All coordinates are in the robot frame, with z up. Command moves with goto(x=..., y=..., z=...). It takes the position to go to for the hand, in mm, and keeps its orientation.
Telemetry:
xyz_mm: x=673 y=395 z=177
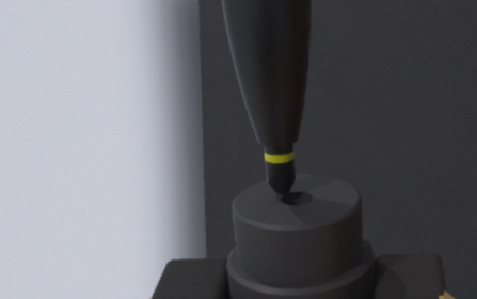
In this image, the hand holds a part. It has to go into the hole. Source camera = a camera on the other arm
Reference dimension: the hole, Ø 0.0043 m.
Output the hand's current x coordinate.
673 mm
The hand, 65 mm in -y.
goto(x=673, y=330, z=177)
